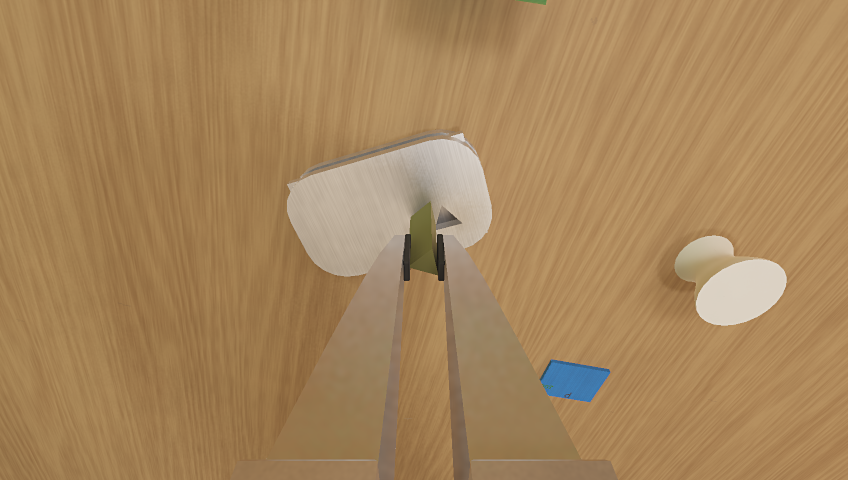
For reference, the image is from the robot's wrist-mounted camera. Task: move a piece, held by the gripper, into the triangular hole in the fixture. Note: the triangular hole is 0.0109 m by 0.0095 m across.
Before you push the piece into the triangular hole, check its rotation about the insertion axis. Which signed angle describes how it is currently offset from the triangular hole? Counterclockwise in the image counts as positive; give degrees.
-35°
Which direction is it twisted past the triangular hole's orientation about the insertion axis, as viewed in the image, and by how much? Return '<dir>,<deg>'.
clockwise,35
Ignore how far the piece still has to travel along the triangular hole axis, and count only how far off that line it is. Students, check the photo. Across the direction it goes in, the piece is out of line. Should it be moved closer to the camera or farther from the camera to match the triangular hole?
Farther
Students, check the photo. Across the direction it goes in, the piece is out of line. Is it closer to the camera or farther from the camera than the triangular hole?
Closer
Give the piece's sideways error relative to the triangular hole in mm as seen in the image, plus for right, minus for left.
-7.4 mm
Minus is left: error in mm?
-7.4 mm
